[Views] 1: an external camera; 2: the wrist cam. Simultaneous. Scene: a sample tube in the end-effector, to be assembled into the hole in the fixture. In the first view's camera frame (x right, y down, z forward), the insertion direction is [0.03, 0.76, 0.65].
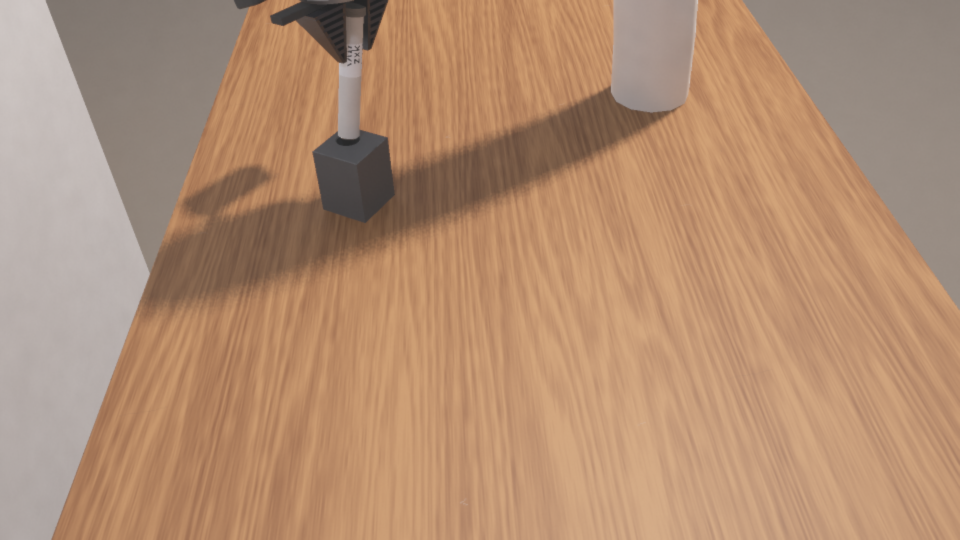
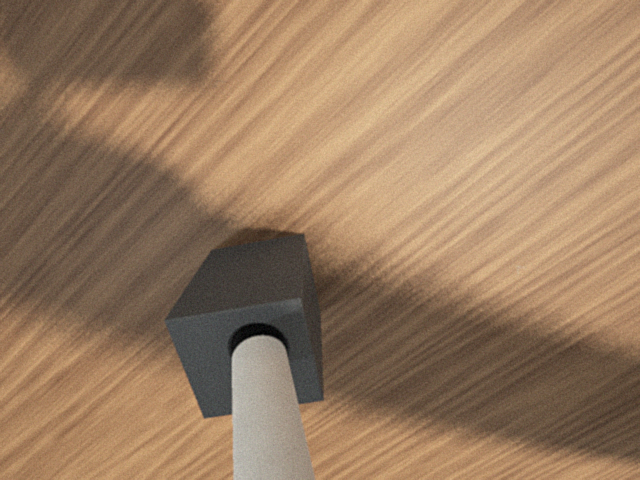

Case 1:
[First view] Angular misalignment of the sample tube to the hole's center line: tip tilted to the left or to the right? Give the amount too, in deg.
Left, 10 degrees
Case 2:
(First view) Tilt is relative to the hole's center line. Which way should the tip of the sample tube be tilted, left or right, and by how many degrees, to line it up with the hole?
Right, 10 degrees
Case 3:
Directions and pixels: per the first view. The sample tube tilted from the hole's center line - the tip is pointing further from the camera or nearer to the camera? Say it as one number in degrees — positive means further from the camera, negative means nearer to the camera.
-8
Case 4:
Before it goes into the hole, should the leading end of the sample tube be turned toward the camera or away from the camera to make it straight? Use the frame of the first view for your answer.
away
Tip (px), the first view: (348, 135)
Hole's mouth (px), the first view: (348, 139)
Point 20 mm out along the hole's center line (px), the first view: (344, 117)
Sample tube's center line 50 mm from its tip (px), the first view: (350, 75)
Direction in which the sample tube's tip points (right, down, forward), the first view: [-0.11, 0.85, 0.52]
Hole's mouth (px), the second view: (258, 348)
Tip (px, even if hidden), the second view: (259, 356)
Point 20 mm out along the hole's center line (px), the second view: (248, 396)
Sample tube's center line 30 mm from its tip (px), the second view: (269, 437)
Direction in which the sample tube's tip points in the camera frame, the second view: [-0.24, -0.36, 0.90]
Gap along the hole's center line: 3.1 mm
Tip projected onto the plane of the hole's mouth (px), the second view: (260, 349)
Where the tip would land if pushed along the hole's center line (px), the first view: (349, 139)
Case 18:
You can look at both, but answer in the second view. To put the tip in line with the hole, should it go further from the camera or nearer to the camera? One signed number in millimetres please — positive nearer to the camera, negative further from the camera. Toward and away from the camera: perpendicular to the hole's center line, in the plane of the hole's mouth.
0.5
